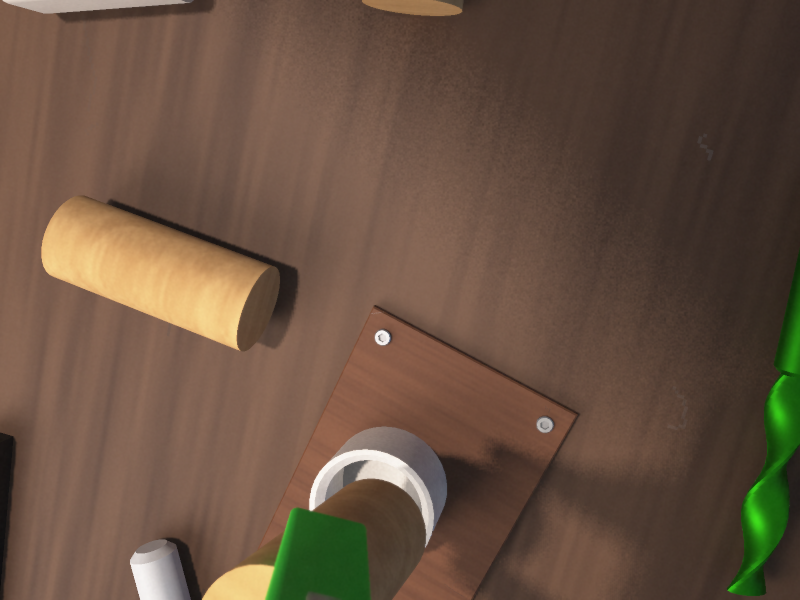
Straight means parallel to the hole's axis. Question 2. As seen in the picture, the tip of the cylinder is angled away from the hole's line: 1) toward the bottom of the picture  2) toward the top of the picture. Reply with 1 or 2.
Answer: 1
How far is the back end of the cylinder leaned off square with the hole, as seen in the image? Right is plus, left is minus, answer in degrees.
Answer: -2°
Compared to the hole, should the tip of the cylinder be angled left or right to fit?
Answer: Left.
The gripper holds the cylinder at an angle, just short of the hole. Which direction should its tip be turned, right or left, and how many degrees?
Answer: Left, 2 degrees
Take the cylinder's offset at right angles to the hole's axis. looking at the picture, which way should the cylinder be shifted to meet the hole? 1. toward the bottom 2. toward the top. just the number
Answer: 1
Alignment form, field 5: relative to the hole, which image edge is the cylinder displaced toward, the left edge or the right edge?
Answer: Right edge
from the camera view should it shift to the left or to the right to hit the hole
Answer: to the left
